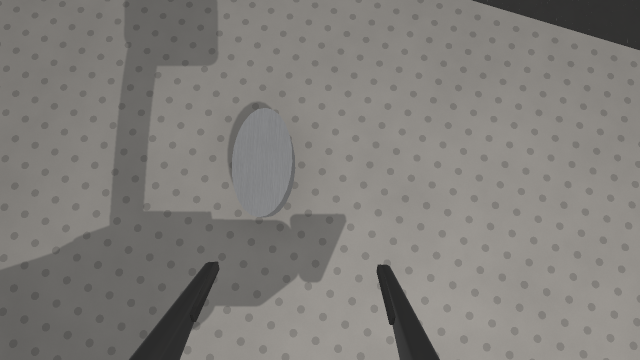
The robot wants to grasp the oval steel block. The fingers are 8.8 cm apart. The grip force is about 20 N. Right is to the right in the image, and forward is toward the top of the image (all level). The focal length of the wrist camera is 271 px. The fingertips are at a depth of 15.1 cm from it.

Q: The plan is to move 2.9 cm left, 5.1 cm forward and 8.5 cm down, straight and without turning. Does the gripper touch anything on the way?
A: Yes.

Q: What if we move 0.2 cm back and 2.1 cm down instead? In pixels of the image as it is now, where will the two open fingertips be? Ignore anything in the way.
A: (230, 263) and (369, 265)

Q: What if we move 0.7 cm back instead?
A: (218, 277) and (377, 279)

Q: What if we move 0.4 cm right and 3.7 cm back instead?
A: (223, 336) and (386, 339)

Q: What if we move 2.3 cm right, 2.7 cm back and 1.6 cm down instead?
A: (264, 307) and (409, 309)

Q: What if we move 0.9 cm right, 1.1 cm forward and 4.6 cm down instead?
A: (254, 238) and (375, 240)

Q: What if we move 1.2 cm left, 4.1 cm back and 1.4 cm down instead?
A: (203, 332) and (352, 334)

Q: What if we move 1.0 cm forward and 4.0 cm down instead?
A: (240, 240) and (364, 242)
